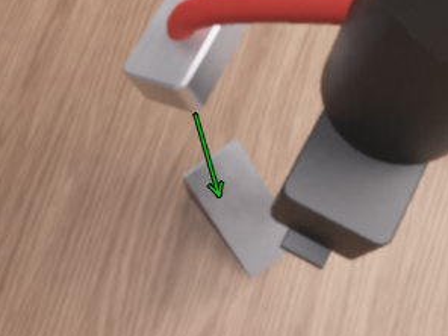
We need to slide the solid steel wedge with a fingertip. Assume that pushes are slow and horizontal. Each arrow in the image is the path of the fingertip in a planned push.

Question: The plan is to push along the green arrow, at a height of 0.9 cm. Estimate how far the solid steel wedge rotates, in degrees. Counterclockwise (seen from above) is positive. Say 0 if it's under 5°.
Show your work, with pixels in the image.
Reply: The push goes from (195, 114) to (218, 195).
In the image, it goes mostly down.
The center of mass is at (233, 199).
The push's line passes left of the center of mass.
Pushing down, left of the center of mass, turns it counterclockwise.
Answer: 14
